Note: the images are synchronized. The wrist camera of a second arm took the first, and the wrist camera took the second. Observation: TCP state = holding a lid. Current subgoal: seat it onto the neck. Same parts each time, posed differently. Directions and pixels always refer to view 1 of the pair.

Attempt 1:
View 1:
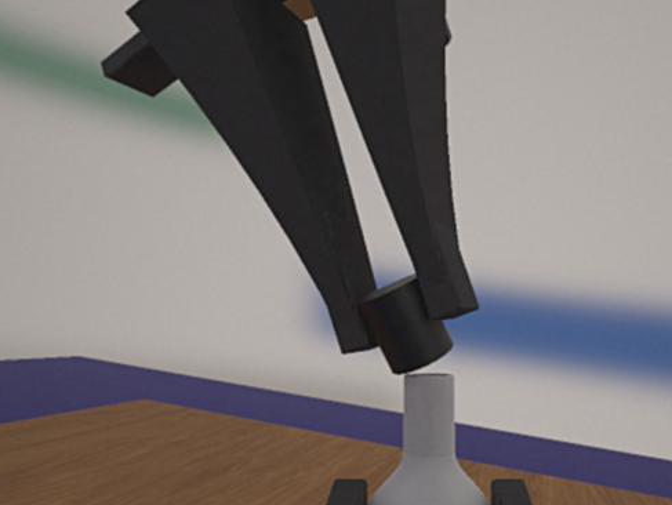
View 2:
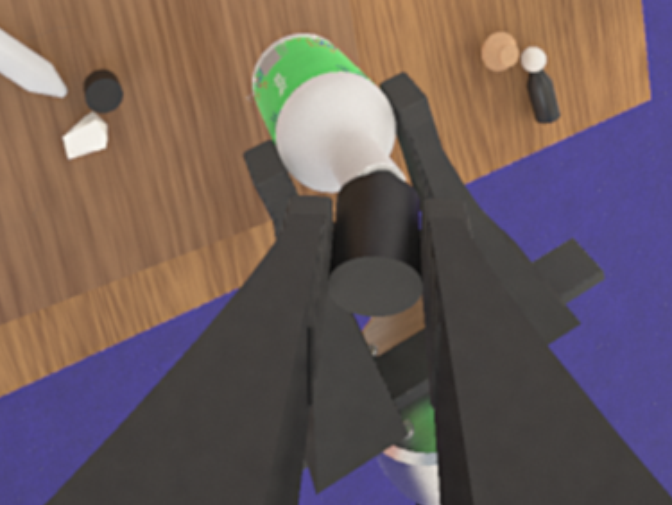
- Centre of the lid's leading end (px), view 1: (423, 358)

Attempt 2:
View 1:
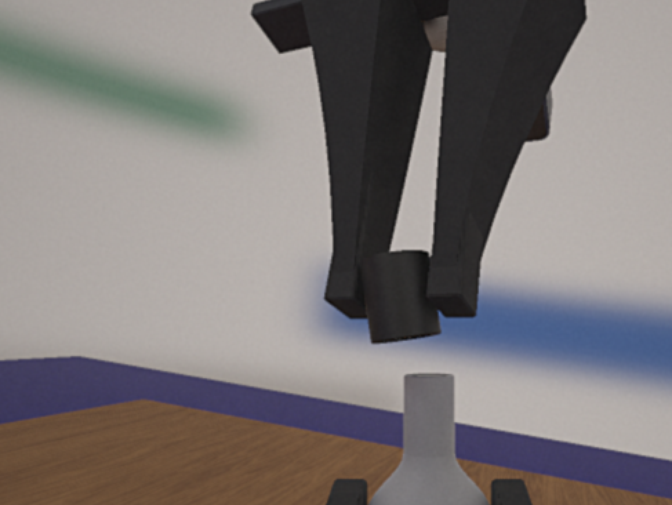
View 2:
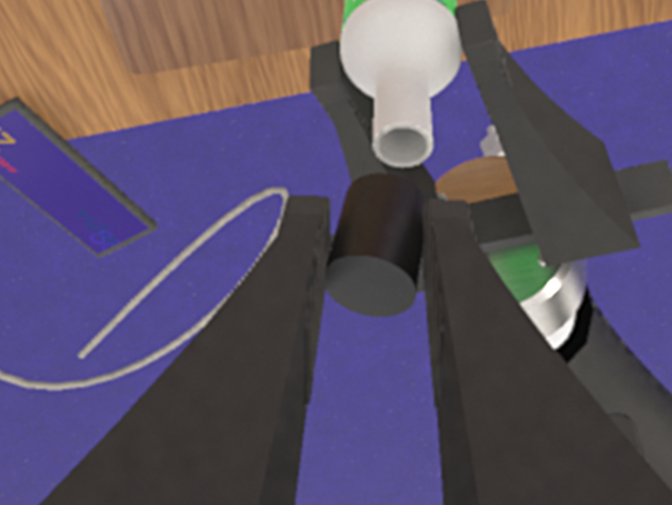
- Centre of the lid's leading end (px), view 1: (406, 339)

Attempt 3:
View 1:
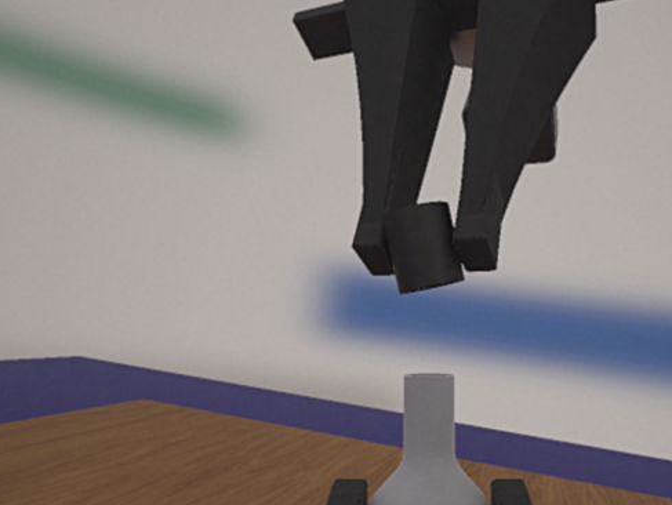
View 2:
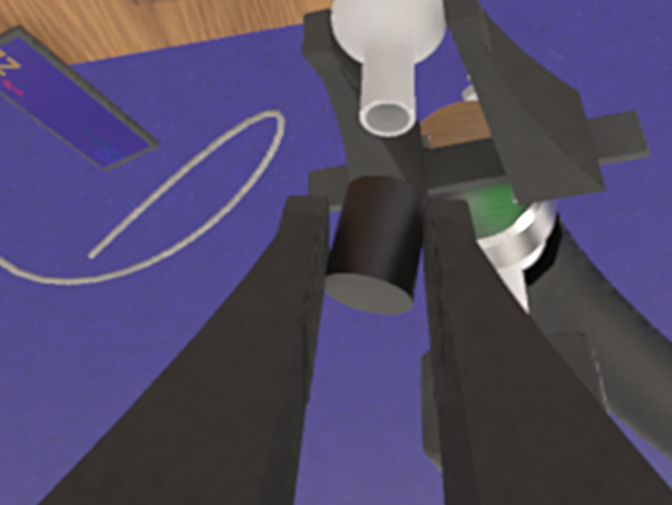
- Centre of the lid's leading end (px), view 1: (432, 287)

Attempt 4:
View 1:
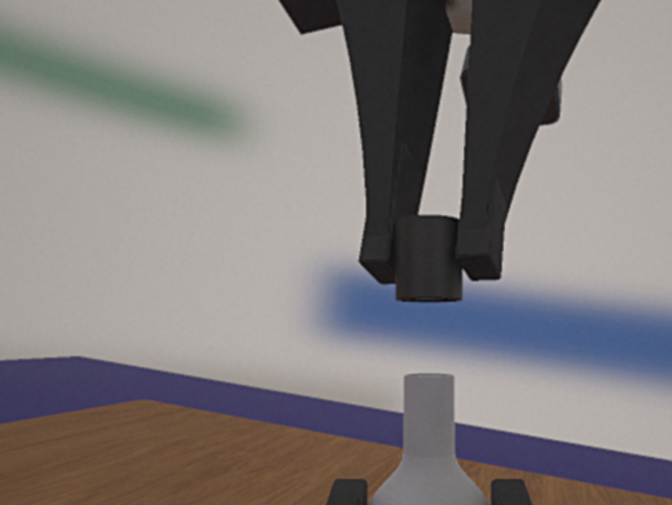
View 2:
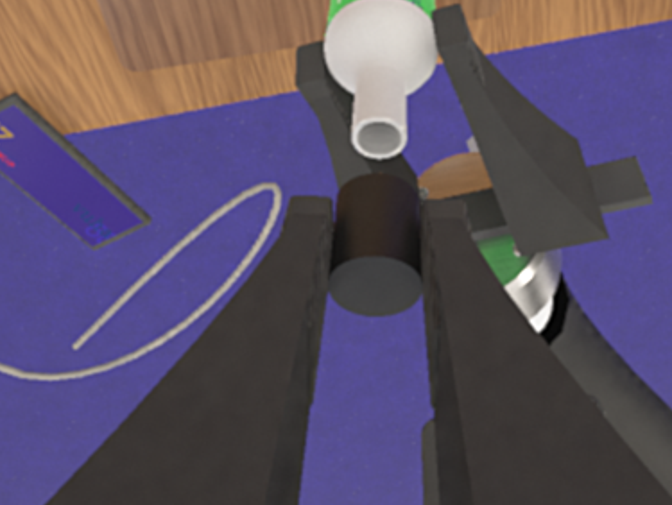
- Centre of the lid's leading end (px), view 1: (429, 300)

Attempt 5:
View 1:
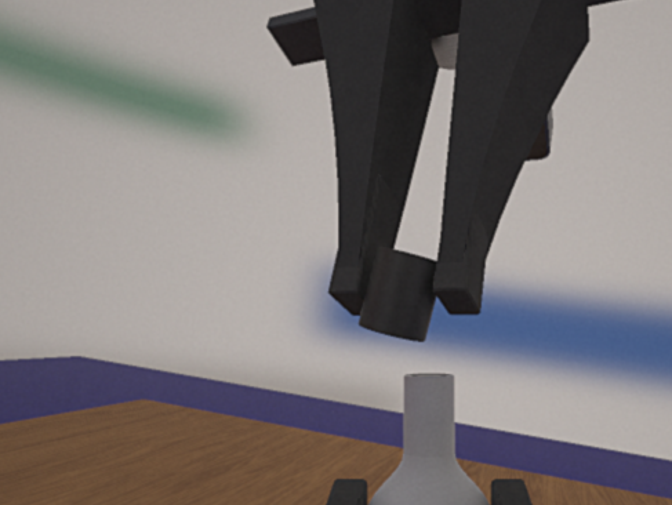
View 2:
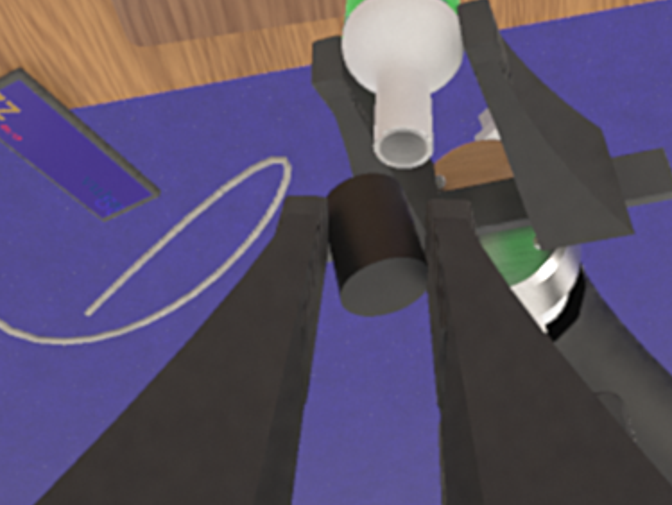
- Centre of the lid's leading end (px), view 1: (391, 333)

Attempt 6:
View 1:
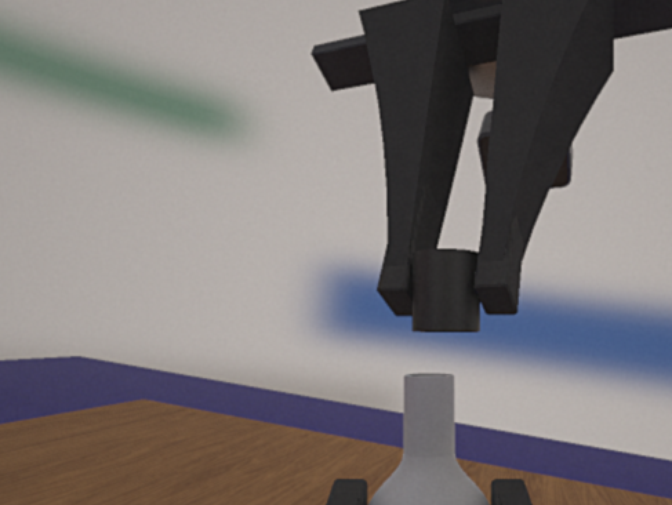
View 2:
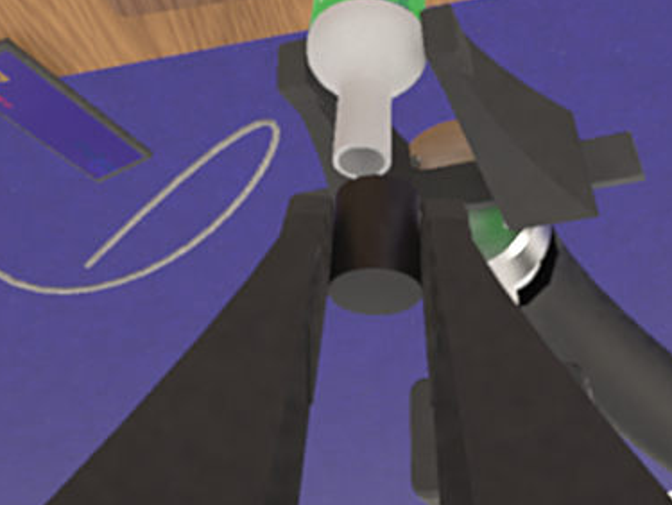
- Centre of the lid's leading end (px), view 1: (446, 332)
